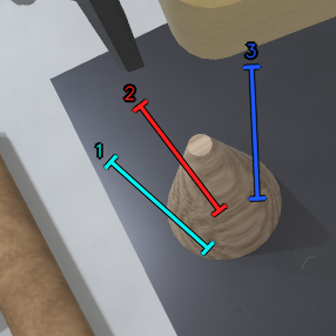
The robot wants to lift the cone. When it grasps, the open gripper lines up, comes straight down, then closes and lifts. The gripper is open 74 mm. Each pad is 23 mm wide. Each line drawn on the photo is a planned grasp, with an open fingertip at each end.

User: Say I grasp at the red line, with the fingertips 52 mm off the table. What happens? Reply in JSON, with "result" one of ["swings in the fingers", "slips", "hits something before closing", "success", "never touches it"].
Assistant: {"result": "success"}
